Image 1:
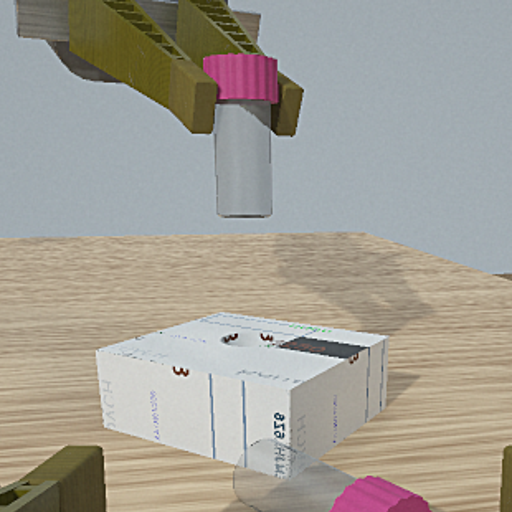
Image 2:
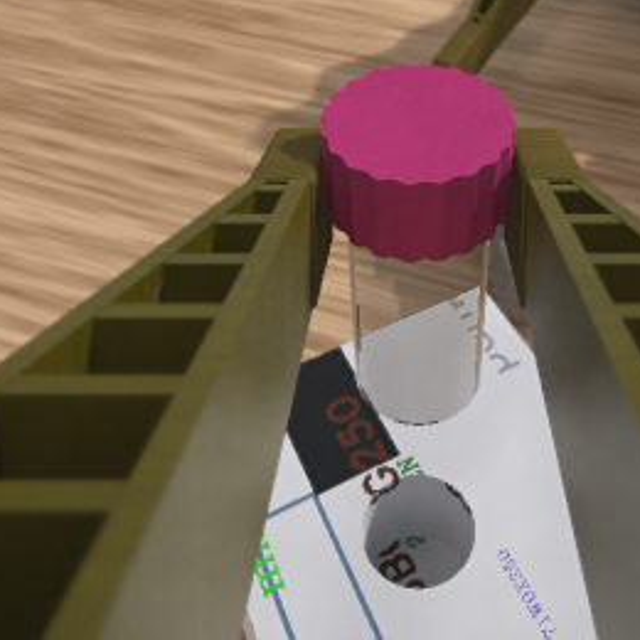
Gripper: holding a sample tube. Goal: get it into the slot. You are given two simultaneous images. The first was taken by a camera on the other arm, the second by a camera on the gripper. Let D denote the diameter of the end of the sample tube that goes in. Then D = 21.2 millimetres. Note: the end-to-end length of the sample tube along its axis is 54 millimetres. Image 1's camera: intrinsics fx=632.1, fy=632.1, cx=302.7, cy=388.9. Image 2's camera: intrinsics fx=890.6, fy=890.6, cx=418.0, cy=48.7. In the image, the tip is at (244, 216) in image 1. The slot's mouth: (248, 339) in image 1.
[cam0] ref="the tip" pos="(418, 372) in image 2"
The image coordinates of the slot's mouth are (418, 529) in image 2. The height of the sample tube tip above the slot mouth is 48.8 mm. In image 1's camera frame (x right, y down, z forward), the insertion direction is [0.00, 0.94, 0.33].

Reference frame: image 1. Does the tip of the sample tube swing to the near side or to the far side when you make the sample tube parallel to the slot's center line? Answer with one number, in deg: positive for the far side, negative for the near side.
0.0
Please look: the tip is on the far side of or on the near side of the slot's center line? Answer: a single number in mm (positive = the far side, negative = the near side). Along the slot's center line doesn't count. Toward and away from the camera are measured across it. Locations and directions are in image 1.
0.0
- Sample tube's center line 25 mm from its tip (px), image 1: (242, 146)
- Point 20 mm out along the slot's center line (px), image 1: (246, 290)
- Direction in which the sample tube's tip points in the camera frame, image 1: [0.00, 0.94, 0.33]
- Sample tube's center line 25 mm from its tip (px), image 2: (418, 268)
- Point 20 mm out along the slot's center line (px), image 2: (418, 471)
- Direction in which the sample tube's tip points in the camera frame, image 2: [0.00, 0.84, 0.55]
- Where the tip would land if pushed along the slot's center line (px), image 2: (418, 529)
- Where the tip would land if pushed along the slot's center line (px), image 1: (248, 339)
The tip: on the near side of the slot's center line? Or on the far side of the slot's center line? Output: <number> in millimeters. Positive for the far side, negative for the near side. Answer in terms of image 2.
0.0
